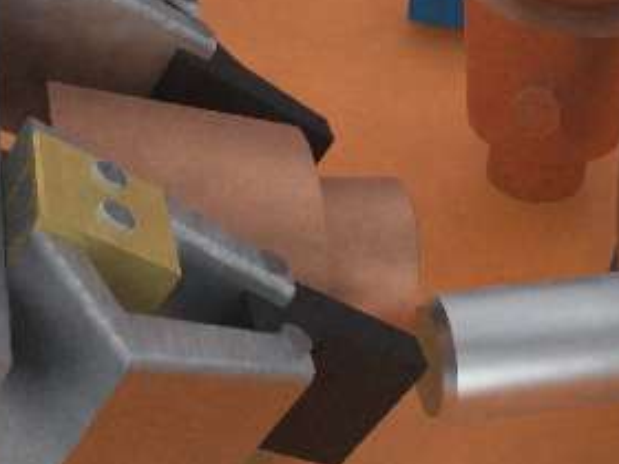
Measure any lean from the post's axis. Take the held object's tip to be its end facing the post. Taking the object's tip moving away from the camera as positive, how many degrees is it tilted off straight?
3°
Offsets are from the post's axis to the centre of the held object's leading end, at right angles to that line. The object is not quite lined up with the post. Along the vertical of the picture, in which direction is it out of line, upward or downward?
Upward
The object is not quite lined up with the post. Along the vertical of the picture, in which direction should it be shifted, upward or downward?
Downward
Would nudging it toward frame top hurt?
Yes
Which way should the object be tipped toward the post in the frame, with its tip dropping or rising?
rising
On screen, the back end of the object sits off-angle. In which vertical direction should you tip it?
Down
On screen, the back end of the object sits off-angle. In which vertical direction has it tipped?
Up
